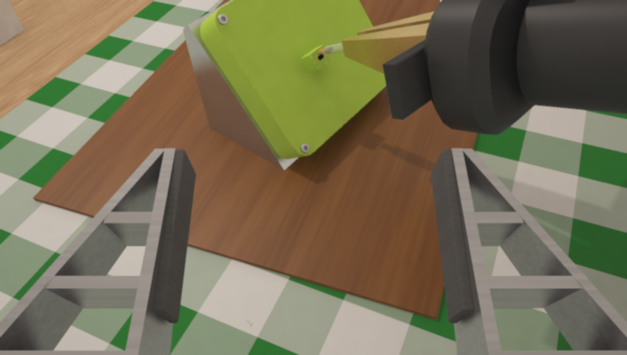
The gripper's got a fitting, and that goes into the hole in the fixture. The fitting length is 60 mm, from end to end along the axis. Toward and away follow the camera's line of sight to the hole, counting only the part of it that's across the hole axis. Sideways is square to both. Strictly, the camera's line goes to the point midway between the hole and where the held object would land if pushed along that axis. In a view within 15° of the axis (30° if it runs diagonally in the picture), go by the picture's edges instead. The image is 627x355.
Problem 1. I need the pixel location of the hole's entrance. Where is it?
(320, 57)
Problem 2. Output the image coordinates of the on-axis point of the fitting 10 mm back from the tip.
(332, 49)
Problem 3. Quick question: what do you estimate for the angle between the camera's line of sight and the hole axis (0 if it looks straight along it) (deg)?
41°
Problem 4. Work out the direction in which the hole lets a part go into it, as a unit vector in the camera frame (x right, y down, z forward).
[-0.59, 0.07, 0.81]
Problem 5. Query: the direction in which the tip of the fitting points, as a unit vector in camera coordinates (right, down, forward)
[-0.65, -0.06, 0.76]
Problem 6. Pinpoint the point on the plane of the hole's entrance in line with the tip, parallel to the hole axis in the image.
(318, 52)
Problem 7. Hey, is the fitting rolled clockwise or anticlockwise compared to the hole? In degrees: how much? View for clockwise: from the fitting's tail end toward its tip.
Hard to tell from this view: probably between 29° clockwise and 11° anticlockwise. A closer look or another angle would help.
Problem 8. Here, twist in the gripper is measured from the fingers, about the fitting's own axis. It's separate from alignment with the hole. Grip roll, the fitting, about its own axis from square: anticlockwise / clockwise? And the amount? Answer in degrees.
Hard to tell from this view: somewhere between 13° clockwise and 27° anticlockwise. I'd look again from closer, or from another side.
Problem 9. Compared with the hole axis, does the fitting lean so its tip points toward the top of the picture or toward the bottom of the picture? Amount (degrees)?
up, 9°
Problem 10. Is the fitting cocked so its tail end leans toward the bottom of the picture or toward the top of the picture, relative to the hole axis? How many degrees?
down, 9°
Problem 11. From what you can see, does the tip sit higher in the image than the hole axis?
yes
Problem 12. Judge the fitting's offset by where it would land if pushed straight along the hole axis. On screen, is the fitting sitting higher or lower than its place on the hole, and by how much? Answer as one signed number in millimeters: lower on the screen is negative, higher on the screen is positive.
+2.7 mm
